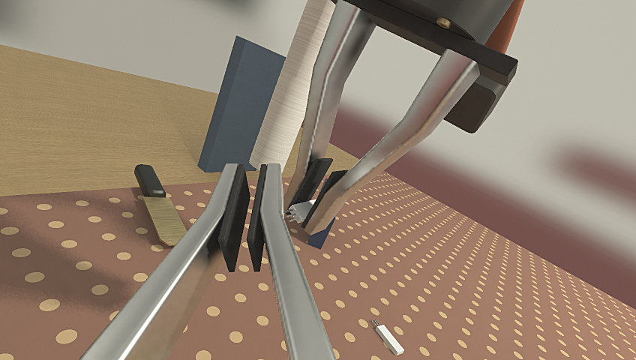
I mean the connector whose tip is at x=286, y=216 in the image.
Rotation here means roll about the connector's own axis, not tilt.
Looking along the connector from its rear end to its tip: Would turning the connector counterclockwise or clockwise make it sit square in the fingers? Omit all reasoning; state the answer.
Clockwise
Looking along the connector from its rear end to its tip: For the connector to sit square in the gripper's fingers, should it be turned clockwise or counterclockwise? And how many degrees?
Clockwise, 16°
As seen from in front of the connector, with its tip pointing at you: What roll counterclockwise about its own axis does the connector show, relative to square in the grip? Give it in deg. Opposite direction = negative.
-16
